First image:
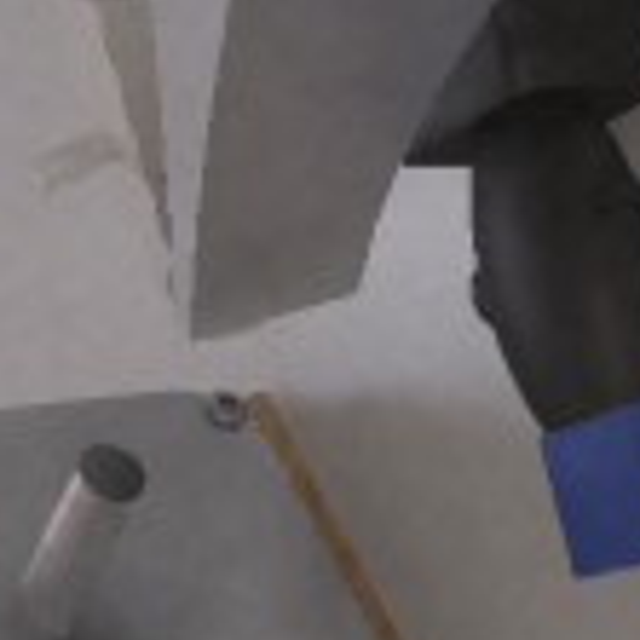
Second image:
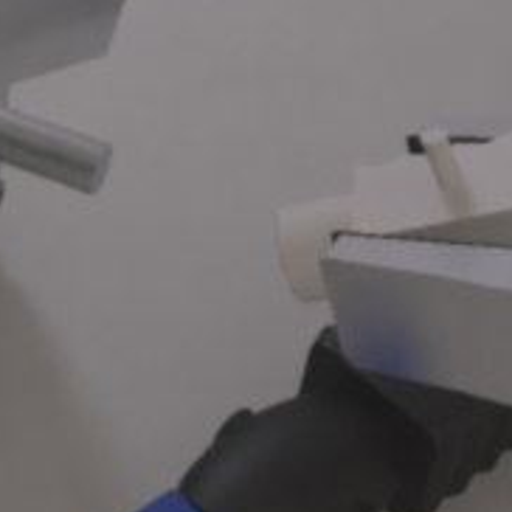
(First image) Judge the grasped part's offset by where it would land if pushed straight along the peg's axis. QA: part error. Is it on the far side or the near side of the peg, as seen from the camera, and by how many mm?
Far side, 2.0 mm
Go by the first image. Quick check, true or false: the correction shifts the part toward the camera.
True
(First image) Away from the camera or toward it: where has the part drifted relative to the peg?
Away from it
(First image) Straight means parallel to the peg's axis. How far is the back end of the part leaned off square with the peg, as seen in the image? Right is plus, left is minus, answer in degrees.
-30°
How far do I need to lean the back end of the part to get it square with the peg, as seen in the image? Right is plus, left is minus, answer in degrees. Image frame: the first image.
30°
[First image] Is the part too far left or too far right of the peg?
right
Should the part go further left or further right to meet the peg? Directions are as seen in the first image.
left
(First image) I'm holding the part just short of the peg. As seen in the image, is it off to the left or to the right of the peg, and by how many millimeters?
To the right, 2.0 mm
